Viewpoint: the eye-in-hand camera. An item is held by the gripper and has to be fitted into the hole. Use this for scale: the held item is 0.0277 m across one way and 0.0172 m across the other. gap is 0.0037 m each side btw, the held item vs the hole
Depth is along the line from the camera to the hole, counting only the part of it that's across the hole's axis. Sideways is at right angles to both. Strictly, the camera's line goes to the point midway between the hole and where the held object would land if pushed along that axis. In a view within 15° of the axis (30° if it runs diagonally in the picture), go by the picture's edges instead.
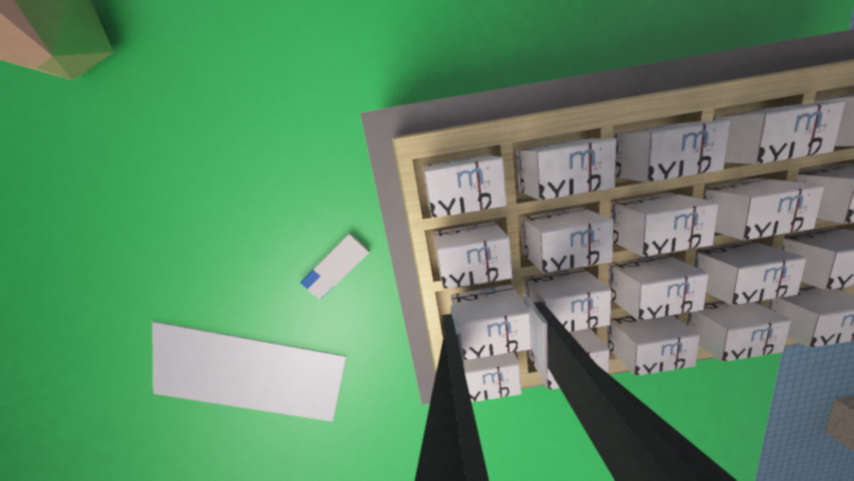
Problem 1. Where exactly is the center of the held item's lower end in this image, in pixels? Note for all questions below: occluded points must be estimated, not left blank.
(482, 305)

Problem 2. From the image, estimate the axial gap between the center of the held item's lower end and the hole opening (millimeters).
0.3 mm

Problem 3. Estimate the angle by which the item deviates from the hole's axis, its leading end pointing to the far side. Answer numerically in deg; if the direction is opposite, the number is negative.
-1

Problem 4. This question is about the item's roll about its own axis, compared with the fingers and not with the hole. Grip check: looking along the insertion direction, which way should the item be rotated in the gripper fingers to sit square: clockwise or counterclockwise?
Clockwise

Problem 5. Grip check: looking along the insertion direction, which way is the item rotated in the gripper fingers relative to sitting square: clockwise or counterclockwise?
Counterclockwise

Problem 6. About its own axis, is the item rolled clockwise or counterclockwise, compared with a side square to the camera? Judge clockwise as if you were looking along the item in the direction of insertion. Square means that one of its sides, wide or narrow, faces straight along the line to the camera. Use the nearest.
Clockwise

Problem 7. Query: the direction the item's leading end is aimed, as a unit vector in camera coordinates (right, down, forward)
[-0.05, -0.32, 0.95]

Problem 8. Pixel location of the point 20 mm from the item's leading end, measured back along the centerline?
(493, 331)

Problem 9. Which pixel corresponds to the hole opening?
(475, 309)

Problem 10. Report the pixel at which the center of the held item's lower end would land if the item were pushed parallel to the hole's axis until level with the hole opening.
(482, 305)

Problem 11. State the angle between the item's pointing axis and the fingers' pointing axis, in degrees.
1°
